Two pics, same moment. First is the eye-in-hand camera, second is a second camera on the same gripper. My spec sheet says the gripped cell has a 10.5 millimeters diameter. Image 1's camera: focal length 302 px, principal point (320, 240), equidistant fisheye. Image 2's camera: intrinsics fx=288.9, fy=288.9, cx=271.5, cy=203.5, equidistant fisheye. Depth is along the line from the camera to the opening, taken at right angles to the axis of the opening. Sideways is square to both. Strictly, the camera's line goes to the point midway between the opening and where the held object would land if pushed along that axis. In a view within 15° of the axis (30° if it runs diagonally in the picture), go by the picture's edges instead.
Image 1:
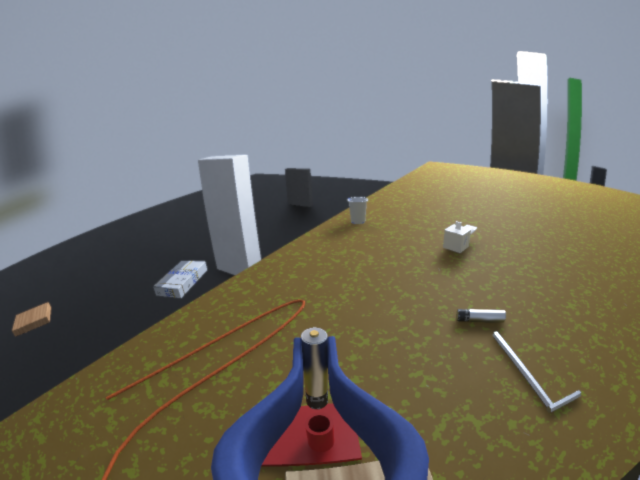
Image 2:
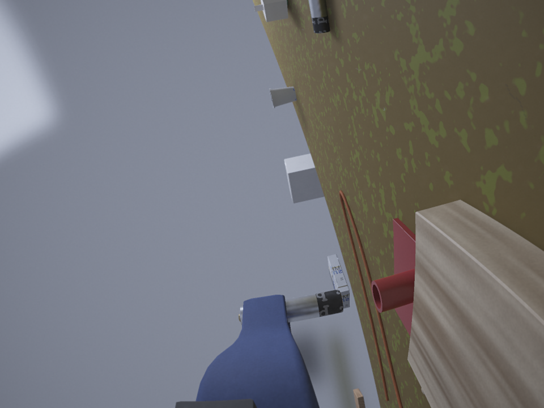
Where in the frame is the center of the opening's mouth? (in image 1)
(319, 423)

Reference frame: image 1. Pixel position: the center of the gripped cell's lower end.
(317, 401)

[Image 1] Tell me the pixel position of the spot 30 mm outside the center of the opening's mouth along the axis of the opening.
(315, 388)

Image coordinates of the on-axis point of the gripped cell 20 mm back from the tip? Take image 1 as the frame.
(315, 375)

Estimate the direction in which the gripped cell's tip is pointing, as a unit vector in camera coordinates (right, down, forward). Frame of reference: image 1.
[0.02, 0.93, 0.38]

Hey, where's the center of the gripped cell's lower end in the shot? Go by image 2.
(340, 300)

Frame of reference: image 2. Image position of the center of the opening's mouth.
(376, 296)

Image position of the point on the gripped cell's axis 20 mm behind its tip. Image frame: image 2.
(296, 309)

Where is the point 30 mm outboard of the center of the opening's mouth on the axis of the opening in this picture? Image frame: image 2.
(309, 313)

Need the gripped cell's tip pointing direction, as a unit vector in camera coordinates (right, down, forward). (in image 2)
[0.98, -0.18, -0.03]

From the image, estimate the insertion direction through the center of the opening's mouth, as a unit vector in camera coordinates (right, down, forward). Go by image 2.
[0.98, -0.22, -0.04]

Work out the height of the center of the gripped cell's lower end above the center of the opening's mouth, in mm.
15.4

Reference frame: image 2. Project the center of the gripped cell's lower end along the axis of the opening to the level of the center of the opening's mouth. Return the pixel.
(374, 291)

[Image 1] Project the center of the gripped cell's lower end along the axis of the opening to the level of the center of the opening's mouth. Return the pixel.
(318, 418)

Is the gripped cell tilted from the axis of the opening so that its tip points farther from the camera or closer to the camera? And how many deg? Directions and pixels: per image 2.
1 degree farther

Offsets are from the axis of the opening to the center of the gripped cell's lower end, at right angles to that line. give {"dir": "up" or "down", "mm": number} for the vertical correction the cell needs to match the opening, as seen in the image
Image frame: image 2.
{"dir": "down", "mm": 2.4}

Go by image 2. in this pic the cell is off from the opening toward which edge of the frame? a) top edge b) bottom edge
a

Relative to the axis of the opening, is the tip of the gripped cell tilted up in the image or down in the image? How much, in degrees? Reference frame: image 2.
2 degrees down

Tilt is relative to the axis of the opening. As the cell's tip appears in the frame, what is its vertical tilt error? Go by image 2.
Tip tilted down

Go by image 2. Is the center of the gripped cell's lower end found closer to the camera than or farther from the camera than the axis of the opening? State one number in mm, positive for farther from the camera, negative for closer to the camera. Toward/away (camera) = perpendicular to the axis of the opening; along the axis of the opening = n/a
2.4

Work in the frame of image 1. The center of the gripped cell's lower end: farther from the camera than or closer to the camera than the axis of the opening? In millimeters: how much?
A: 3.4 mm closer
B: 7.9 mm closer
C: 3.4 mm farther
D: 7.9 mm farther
C
